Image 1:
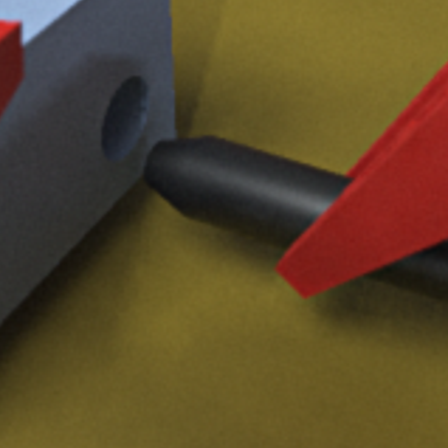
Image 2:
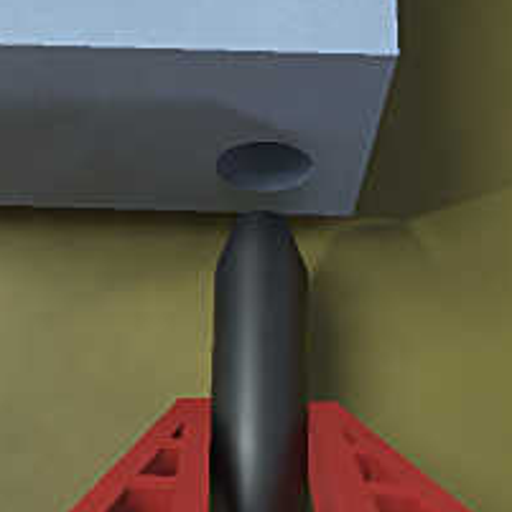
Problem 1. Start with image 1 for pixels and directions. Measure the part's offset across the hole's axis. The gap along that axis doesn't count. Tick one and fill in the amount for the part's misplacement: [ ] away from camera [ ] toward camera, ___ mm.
Away from camera, 4.7 mm
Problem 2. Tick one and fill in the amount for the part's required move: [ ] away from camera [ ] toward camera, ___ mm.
Toward camera, 4.7 mm
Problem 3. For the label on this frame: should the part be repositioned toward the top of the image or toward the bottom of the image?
Top
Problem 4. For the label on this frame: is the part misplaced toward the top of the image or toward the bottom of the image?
Bottom
